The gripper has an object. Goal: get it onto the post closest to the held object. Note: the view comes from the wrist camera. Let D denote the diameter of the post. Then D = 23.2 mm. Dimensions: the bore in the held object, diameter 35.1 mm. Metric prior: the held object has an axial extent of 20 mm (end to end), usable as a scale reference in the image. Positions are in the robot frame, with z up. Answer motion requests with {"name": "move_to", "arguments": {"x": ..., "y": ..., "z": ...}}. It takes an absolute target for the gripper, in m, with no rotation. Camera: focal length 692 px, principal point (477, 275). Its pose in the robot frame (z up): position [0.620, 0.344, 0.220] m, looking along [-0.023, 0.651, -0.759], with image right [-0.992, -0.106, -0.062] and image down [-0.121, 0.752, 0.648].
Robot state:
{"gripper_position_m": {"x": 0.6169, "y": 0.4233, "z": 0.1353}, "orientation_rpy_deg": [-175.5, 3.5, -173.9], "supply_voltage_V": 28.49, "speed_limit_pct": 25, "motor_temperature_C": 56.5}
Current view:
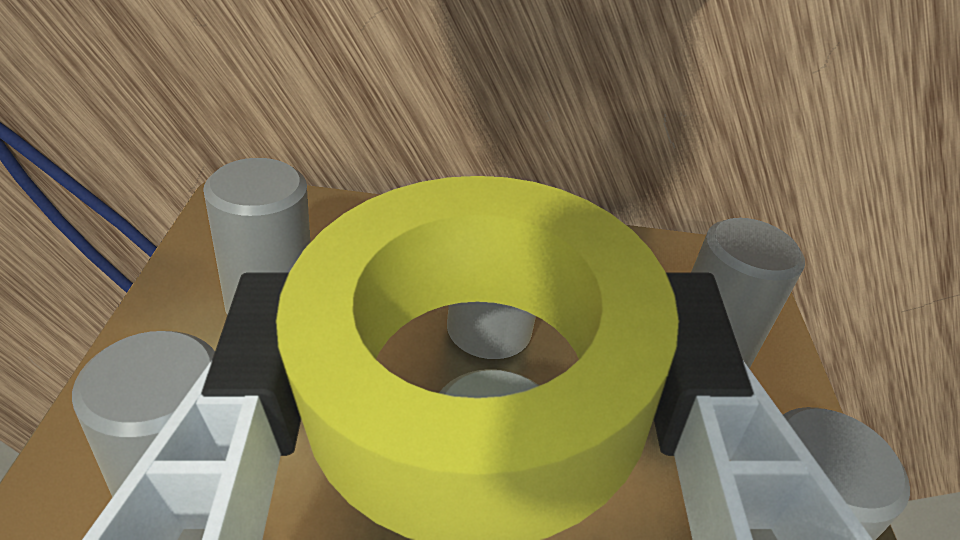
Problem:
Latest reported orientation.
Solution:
[-175.5, 3.5, -173.9]
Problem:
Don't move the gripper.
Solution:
{"name": "move_to", "arguments": {"x": 0.6169, "y": 0.4233, "z": 0.1353}}
